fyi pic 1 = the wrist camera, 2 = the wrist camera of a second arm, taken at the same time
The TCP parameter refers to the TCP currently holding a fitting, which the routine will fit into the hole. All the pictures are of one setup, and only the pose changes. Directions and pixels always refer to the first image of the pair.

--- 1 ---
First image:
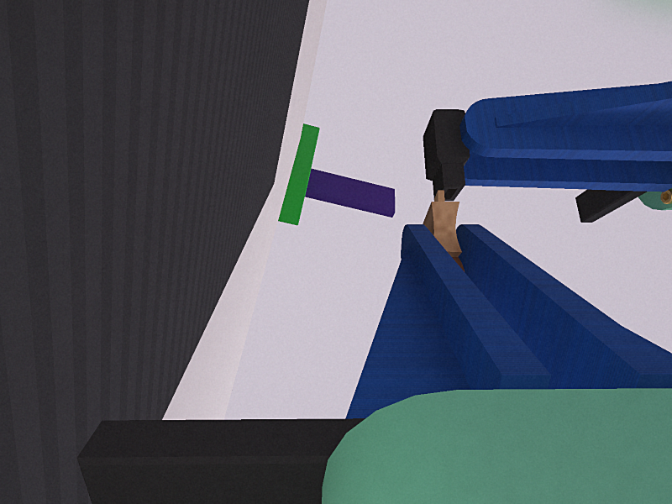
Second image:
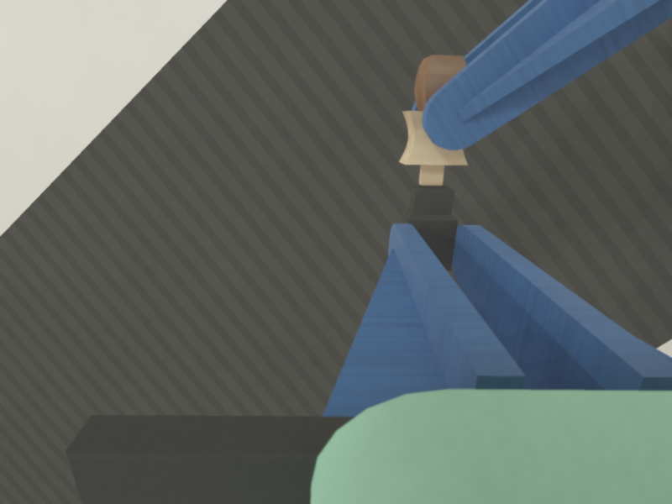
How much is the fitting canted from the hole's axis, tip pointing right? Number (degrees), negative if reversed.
3

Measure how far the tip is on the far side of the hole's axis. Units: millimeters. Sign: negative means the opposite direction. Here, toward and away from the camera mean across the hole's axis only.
-1

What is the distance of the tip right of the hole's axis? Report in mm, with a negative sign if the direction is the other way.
-3
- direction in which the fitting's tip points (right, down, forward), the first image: [0.05, -0.96, 0.28]

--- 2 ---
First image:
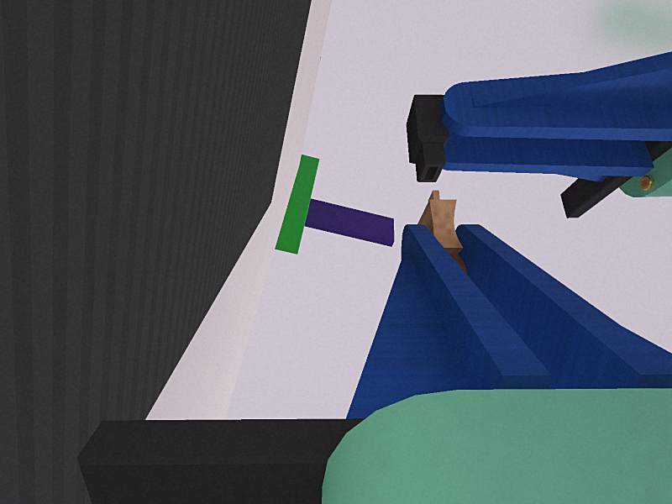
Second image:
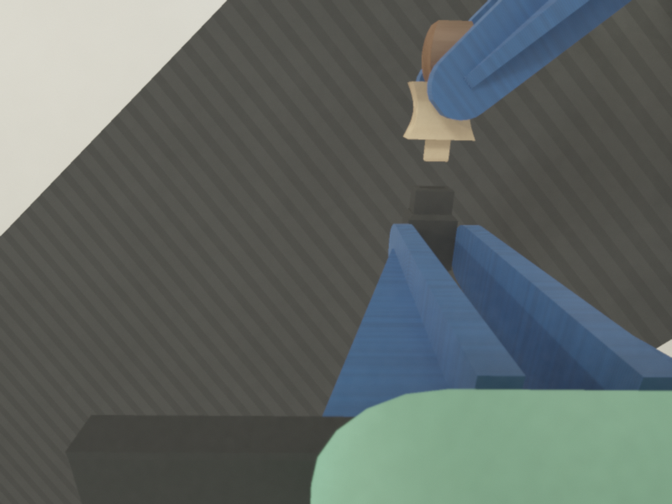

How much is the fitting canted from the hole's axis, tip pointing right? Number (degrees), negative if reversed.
0

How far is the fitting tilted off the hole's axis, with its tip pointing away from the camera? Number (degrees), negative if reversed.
0

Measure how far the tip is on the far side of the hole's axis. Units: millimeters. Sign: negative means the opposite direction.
0

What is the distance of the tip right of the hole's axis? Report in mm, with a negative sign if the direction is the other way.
0
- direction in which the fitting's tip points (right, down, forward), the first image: [-0.01, -0.94, 0.35]

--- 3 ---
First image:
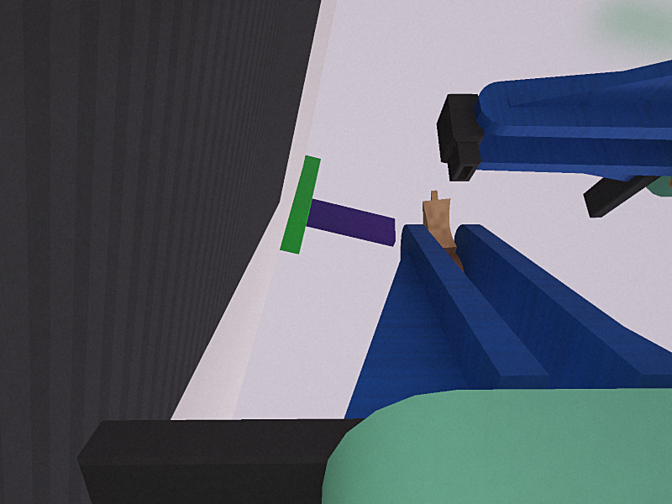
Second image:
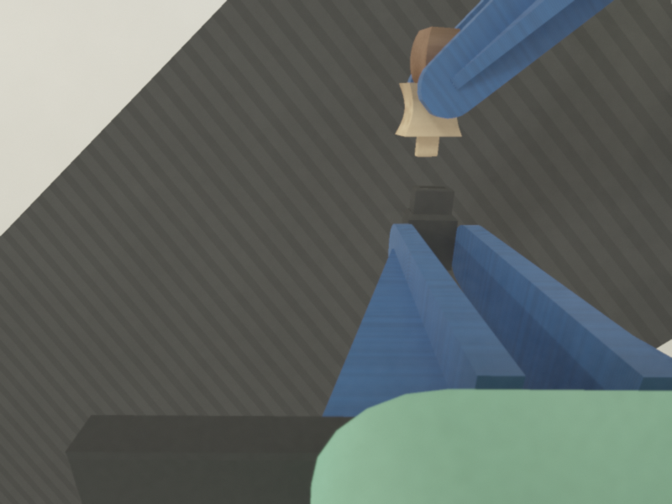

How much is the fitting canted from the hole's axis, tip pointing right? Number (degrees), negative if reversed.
0

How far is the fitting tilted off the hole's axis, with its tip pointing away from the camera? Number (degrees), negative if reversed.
0

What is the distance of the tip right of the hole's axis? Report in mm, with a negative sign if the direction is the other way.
-9
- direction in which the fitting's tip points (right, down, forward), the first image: [-0.01, -0.94, 0.35]

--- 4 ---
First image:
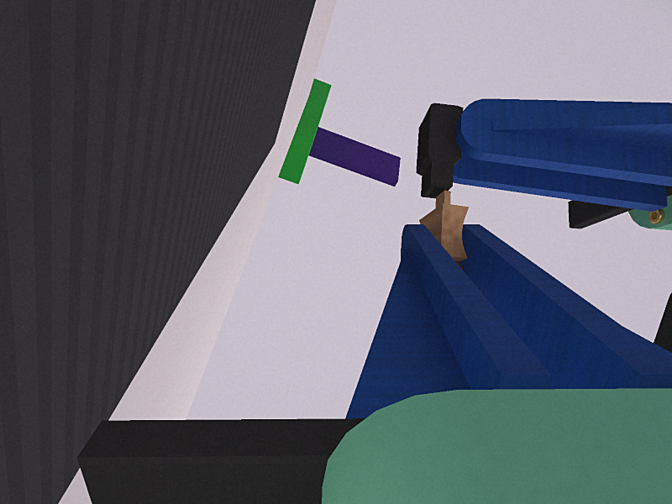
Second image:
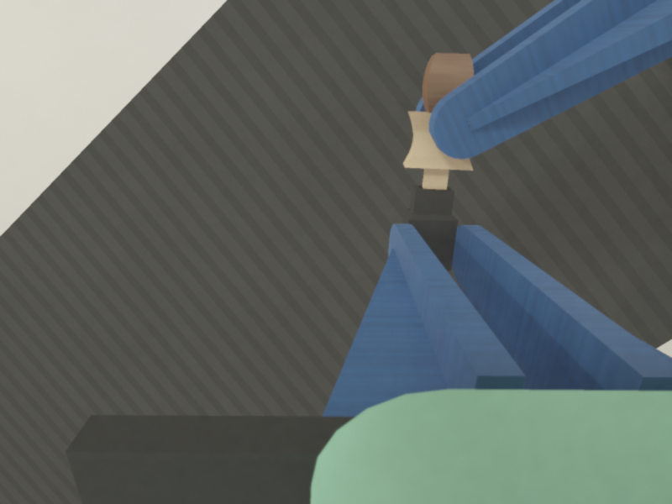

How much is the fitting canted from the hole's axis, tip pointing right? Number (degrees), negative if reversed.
0

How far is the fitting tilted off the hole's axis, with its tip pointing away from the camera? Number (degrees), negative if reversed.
0

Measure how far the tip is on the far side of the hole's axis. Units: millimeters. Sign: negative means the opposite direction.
1

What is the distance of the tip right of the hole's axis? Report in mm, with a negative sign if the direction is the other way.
2
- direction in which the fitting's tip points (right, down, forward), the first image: [0.09, -0.98, 0.19]
